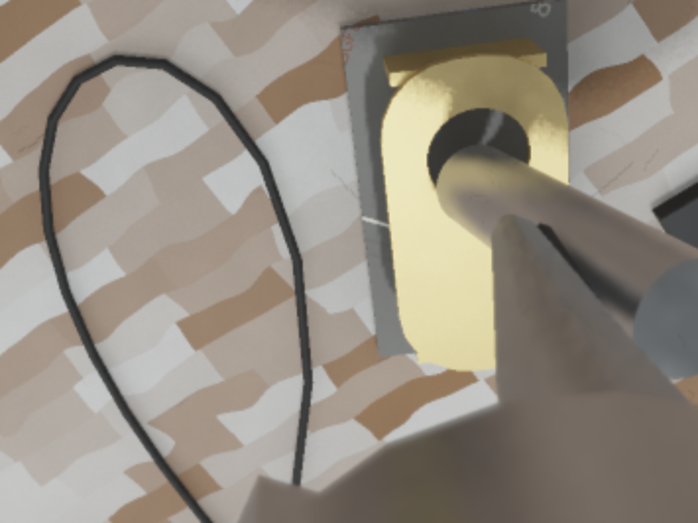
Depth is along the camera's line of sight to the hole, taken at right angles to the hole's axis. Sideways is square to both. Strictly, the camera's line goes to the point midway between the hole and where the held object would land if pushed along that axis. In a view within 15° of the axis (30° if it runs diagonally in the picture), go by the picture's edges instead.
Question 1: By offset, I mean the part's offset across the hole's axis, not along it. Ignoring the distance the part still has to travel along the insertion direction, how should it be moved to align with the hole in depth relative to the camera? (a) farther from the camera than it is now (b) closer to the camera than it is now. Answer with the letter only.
b

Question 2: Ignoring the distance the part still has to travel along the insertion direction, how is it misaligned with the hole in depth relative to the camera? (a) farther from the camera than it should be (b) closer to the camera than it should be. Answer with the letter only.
a

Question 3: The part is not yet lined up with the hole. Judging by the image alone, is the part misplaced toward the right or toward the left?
Toward the left

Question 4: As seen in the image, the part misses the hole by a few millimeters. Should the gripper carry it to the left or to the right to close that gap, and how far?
To the right, 4 mm

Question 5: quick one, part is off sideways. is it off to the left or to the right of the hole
to the left

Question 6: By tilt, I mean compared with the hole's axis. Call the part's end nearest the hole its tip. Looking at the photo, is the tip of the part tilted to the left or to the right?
To the left.
